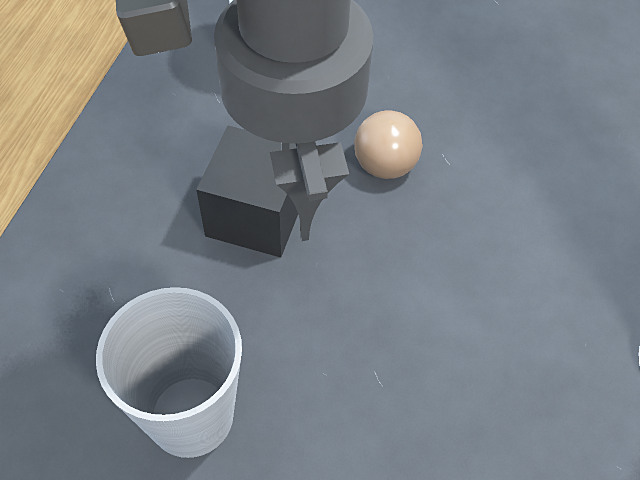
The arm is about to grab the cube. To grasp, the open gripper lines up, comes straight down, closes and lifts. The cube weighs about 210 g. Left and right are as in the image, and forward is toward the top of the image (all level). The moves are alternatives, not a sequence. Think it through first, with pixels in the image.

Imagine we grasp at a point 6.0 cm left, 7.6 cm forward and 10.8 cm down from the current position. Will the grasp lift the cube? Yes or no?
Open fingertips: (211, 162) and (221, 226)
Their height above the table: 3.7 cm
Way in: clear.
The fingers overlap it by 2.4 cm from their tips.
They meet a corner or a slope.
That's too steep for friction to hold.
Answer: No

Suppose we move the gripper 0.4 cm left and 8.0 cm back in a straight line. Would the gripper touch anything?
Path of the gripper's tip: (294, 194) to (284, 321)
Height above the table: 14.5 cm to 14.5 cm
Nothing is in the way.
Answer: No.

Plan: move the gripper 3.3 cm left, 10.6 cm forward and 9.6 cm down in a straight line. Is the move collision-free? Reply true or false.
Path of the gripper's tip: (294, 194) to (253, 152)
Height above the table: 14.5 cm to 4.9 cm
After 12.7 cm, a finger hits the cube at (266, 189).
Answer: false
